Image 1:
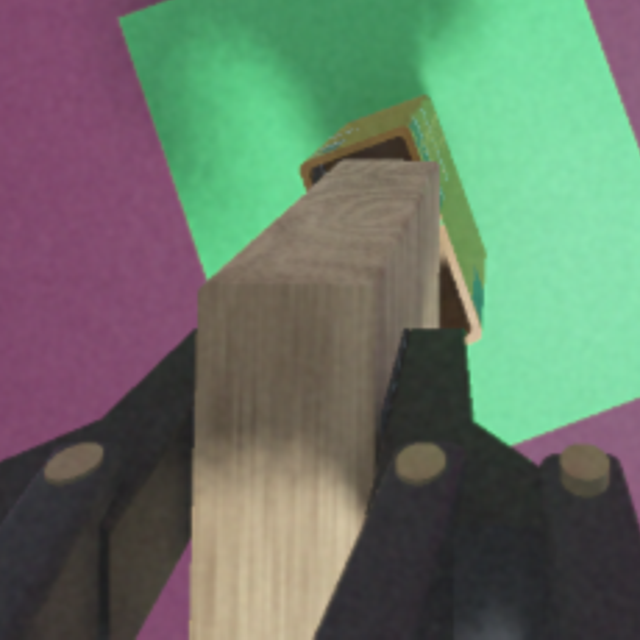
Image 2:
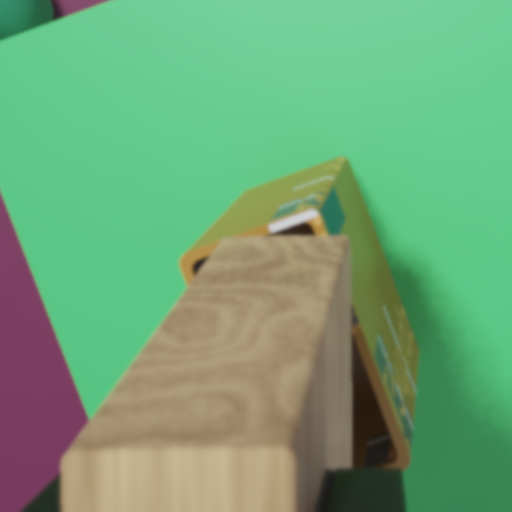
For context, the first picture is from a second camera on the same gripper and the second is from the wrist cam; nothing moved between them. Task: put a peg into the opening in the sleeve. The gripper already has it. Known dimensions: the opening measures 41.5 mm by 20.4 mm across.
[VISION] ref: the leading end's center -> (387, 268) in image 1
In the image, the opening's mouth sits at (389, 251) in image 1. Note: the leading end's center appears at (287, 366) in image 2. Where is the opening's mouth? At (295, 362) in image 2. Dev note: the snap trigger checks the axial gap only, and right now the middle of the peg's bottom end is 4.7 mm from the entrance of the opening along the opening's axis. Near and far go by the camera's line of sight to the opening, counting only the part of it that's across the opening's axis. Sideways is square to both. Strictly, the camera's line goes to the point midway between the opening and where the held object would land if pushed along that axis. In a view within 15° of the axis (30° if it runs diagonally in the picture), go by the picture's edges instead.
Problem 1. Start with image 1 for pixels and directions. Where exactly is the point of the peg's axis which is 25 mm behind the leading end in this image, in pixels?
(355, 333)

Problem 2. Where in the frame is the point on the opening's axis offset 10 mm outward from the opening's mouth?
(380, 272)

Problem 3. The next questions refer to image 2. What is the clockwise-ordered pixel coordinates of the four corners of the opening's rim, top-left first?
(188, 262), (310, 219), (400, 461), (280, 503)

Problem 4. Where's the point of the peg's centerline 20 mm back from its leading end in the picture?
(262, 440)

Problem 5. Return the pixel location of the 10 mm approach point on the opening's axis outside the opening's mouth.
(282, 393)

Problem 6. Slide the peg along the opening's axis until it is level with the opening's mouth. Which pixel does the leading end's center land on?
(292, 353)

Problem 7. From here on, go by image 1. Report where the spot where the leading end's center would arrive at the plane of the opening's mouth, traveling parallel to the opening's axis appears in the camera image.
(391, 258)

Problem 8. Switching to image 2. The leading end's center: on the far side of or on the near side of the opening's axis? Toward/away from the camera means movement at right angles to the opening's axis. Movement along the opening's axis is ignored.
near side

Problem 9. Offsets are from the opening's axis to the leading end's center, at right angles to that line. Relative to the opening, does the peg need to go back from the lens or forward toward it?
Back from the lens, 1.2 mm.

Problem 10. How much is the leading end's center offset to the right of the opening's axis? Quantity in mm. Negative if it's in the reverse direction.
-0.9

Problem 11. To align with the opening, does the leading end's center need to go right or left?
right

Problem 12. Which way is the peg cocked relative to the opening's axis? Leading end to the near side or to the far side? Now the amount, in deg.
0°

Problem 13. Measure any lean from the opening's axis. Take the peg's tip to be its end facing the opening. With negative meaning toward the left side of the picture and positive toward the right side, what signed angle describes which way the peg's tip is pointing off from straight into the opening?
-2°

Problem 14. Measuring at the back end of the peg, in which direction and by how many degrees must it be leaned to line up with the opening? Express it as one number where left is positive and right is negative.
+2°

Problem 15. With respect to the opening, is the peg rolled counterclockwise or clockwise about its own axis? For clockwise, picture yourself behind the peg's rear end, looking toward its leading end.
clockwise

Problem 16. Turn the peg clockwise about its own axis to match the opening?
no

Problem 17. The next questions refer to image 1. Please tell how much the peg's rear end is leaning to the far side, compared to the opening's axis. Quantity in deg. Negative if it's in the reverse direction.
0
